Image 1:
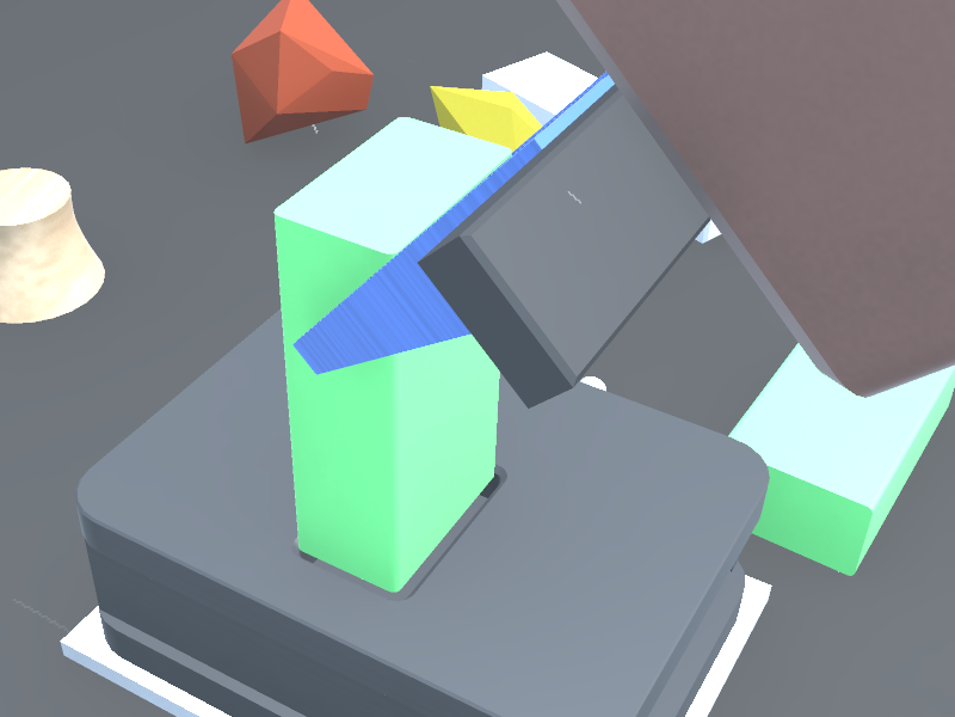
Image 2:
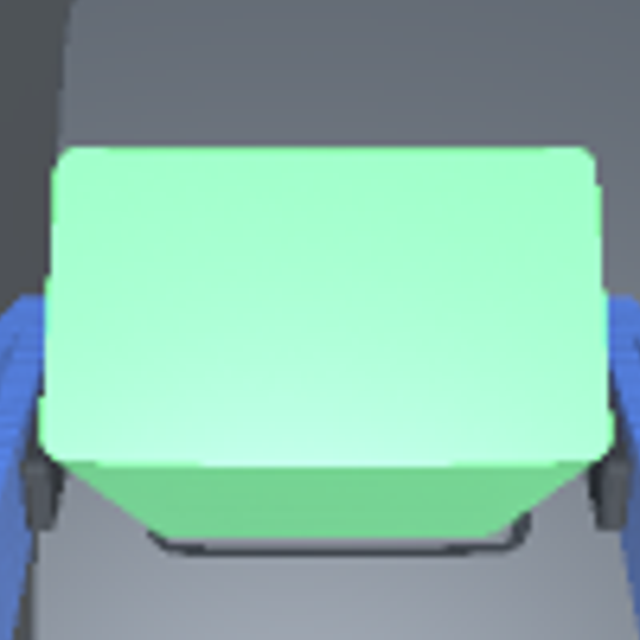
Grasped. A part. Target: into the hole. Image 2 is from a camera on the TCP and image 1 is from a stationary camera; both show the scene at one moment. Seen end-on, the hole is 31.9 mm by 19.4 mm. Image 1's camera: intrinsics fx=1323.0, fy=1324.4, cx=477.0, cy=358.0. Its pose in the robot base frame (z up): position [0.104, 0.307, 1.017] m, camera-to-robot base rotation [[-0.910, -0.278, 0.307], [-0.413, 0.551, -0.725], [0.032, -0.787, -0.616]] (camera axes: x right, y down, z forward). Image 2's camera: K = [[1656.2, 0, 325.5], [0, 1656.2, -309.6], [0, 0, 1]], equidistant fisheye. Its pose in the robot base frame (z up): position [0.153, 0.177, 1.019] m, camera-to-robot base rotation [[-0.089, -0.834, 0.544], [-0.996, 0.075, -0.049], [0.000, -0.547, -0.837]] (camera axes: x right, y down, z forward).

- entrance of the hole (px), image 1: (403, 509)
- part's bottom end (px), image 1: (399, 509)
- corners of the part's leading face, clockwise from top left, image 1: (402, 434), (497, 472), (396, 594), (295, 548)
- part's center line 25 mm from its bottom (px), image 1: (398, 385)
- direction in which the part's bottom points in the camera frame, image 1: [-0.03, 0.79, 0.62]
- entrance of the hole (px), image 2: (338, 440)
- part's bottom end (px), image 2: (325, 439)
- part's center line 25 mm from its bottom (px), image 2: (325, 398)
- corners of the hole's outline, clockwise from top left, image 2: (162, 334), (514, 333), (520, 542), (156, 543)
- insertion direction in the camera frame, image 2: [0.00, 0.55, 0.84]
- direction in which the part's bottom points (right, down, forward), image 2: [0.00, 0.55, 0.84]
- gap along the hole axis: 1.2 mm
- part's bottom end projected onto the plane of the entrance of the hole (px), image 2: (325, 441)
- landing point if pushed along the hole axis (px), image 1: (399, 514)

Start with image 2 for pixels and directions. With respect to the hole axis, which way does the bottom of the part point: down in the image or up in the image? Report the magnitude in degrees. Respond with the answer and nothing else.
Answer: 0 degrees

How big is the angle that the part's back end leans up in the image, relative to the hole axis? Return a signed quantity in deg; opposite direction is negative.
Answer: 0

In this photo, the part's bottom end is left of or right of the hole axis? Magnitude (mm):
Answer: 1.1 mm left

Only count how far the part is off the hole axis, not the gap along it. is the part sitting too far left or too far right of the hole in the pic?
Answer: too far left

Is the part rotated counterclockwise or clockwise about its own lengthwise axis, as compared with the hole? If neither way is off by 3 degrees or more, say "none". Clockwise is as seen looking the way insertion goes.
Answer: none

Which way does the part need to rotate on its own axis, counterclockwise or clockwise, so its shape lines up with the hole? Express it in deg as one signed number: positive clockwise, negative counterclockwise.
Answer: 0

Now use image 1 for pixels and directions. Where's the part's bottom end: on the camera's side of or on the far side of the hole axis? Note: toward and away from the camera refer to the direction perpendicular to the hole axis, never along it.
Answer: camera's side
